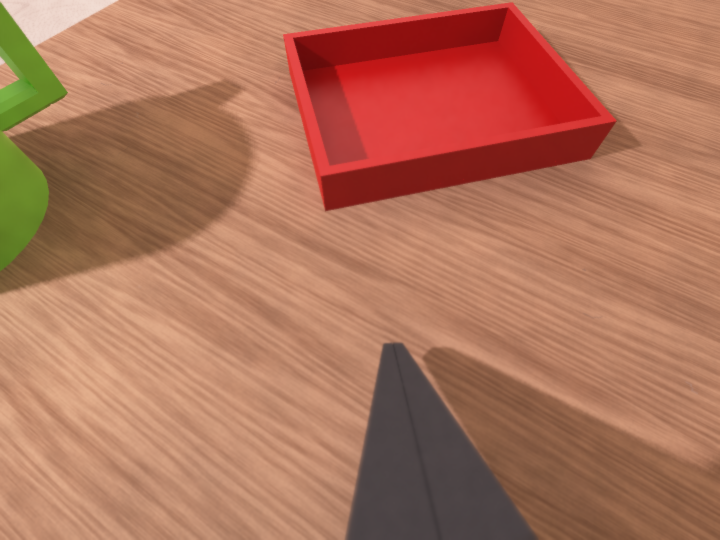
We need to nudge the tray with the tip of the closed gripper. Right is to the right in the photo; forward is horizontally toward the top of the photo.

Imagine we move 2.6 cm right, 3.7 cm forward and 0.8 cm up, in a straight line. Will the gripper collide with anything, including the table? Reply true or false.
false

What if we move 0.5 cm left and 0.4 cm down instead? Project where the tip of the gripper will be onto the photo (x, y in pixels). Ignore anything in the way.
(373, 352)

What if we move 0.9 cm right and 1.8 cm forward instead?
(419, 290)

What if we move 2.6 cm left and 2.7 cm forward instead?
(306, 266)

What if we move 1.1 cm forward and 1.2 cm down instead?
(388, 326)

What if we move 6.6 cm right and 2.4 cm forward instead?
(600, 274)
